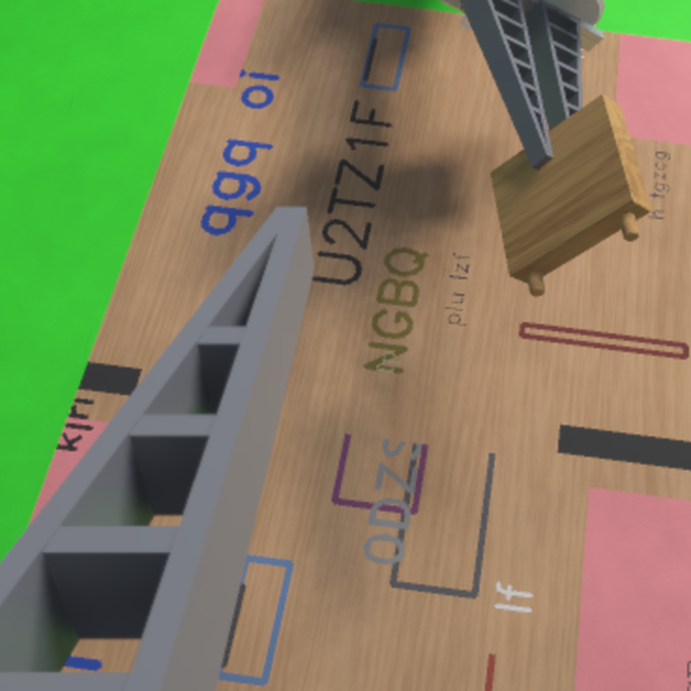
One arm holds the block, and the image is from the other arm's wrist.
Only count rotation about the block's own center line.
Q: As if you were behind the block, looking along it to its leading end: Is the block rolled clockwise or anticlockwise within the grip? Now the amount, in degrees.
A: Anticlockwise, 7.2 degrees
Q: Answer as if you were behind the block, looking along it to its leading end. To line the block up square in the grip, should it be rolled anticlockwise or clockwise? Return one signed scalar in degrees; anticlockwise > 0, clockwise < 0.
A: -7.2
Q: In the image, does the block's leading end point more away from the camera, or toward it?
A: Toward
